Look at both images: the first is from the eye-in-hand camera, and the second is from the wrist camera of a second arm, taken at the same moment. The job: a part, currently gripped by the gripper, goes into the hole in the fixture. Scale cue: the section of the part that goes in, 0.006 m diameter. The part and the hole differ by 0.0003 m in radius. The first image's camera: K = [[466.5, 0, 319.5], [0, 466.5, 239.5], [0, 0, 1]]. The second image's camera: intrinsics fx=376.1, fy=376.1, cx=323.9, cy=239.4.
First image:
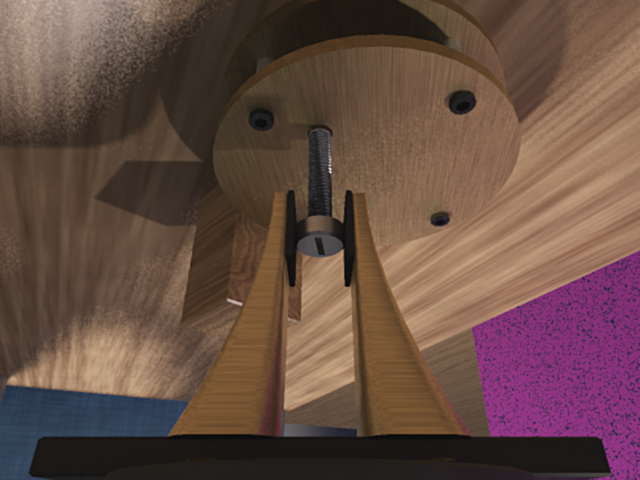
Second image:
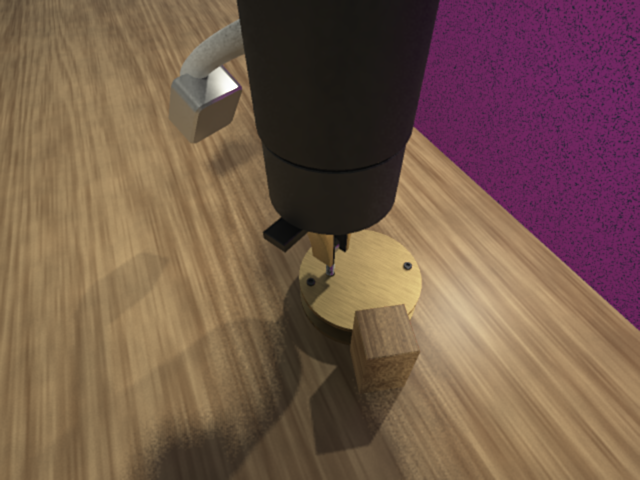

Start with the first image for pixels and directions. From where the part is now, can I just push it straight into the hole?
Yes. It's lined up and straight, so guide it straight in.

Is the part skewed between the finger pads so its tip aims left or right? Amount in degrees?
0°
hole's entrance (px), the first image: (319, 133)
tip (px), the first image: (319, 136)
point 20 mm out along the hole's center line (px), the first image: (319, 195)
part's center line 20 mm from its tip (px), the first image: (319, 199)
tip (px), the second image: (329, 272)
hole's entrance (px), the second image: (330, 273)
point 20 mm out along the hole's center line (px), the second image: (330, 256)
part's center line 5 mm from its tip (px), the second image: (330, 268)
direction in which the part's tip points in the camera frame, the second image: [0.00, 0.65, 0.76]
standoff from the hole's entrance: 1.1 mm
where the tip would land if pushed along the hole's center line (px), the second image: (329, 273)
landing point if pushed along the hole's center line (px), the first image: (319, 133)

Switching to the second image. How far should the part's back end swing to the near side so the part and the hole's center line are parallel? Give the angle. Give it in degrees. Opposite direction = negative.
0
